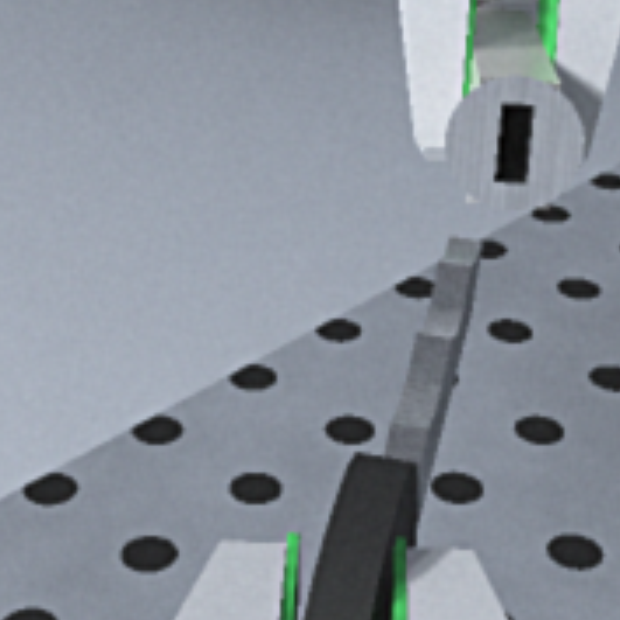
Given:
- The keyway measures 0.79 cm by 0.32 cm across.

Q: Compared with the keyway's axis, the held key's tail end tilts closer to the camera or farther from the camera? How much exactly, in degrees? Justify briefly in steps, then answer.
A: Tip at [464, 249]
30 mm back along its center line: [397, 500]
If it were straight, that would be at [488, 403]
The difference has a component of 87.7 px farther from the camera
At about 14.05 px/mm, that's 87.7 / 14.05 = 6.2 mm
Its tail end leans asin(6.2 / 30) = 12° that way, so its tip points closer to the camera
=> Farther, 12°

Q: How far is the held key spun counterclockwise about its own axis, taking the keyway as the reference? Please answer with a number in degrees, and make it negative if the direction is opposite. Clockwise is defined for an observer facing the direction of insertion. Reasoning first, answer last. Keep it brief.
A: Across its tip, its midline runs from [449, 247] to [480, 251]
Matched to the keyway, that would run from [449, 246] to [480, 251]
So it's rolled about 0°
=> 0

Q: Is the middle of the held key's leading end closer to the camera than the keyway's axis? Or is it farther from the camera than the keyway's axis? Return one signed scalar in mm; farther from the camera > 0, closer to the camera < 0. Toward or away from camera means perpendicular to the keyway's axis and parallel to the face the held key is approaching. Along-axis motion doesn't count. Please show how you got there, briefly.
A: Tip at [464, 249], keyway at [514, 143]
Gap along the axis ≈ 23.2 mm
Pushed straight in, it lands at [452, 167]
Its miss has a component of 10.8 px farther from the camera
Scale that way ≈ 10.07 px/mm
Offset = 10.8 / 10.07 = 1.1 mm
=> +1.1

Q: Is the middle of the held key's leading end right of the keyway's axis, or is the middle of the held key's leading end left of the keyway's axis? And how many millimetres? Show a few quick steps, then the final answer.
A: Tip at [464, 249], keyway at [514, 143]
Gap along the axis ≈ 23.2 mm
Pushed straight in, it lands at [452, 167]
Its miss has a component of 65.6 px left
Scale that way ≈ 10.46 px/mm
Offset = 65.6 / 10.46 = 6.3 mm
=> Left, 6.3 mm

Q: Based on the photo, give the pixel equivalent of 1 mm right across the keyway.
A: 10.5

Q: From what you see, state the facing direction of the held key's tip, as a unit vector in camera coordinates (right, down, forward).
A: [0.21, -0.42, 0.88]

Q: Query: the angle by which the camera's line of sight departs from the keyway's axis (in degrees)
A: 17°

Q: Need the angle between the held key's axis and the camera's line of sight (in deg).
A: 35°

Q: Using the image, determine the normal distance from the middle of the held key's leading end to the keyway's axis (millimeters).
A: 6.4 mm
